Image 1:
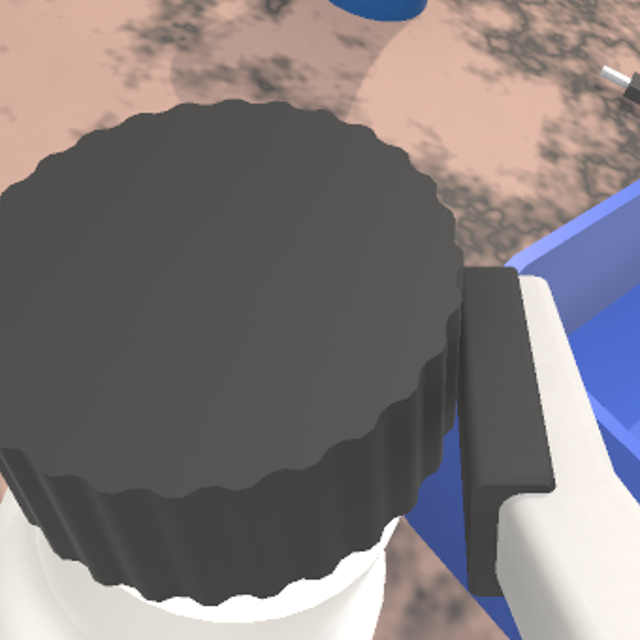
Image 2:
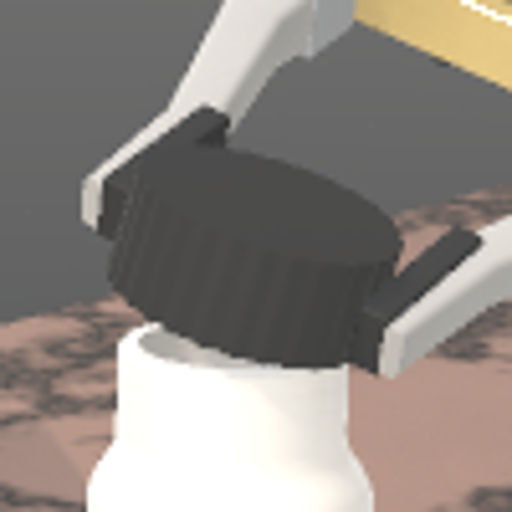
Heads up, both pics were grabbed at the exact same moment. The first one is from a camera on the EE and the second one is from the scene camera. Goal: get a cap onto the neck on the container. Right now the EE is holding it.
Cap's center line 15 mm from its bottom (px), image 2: (262, 230)
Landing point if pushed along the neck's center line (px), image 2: (236, 346)

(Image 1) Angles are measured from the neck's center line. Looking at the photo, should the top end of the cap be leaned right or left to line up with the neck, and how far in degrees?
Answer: Right, 17°

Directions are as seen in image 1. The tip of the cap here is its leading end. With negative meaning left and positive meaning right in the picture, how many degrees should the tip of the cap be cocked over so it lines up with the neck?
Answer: -17°
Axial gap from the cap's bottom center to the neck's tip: 7.5 mm
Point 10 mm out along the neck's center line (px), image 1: (254, 386)

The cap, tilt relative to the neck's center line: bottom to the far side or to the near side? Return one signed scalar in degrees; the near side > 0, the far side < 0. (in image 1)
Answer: -4

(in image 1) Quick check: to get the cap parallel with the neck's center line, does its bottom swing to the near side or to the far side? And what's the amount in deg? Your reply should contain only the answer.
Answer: 4° to the near side
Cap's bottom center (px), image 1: (235, 384)
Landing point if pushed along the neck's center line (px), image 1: (223, 421)
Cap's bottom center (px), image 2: (237, 306)
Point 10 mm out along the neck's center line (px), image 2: (233, 289)
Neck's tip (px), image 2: (232, 343)
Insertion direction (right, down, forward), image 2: [0.01, 0.96, 0.27]
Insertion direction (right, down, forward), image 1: [-0.30, 0.69, 0.66]

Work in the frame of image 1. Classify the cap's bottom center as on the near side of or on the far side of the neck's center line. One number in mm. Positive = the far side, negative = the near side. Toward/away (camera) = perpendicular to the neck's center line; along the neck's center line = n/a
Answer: 1.4
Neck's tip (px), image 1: (236, 436)
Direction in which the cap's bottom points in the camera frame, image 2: [-0.25, 0.88, 0.41]

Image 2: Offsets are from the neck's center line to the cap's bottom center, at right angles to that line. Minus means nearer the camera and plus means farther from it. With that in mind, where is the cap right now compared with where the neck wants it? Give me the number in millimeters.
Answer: -2.3 mm

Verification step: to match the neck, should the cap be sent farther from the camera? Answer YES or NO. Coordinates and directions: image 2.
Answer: YES
